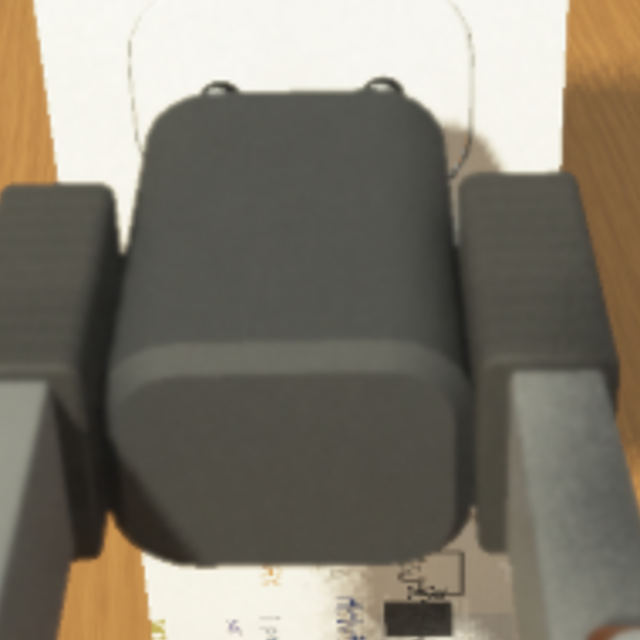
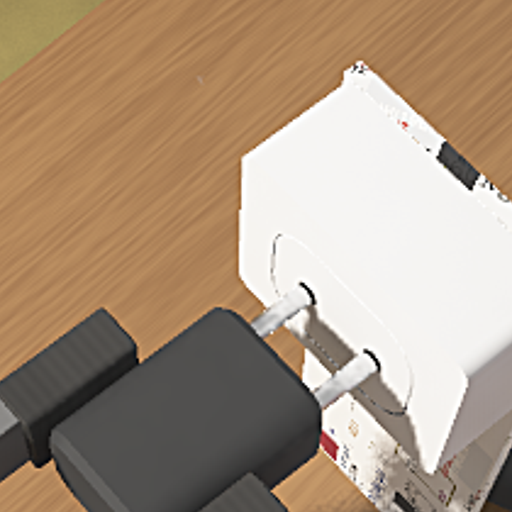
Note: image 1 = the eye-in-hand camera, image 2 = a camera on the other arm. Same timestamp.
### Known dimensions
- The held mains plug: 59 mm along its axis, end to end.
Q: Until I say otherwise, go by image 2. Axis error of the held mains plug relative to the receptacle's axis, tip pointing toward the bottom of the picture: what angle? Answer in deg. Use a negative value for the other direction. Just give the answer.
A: 0
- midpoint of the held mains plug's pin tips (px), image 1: (299, 99)
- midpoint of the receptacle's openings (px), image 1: (301, 97)
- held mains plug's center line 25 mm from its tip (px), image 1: (295, 228)
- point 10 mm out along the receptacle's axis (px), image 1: (300, 145)
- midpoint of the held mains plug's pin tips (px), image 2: (337, 326)
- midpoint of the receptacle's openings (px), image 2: (339, 326)
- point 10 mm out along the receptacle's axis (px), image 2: (300, 356)
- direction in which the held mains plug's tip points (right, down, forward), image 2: [0.78, -0.60, 0.20]
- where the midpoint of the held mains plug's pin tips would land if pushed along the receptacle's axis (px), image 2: (338, 325)
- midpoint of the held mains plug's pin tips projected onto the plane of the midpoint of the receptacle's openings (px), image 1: (299, 99)
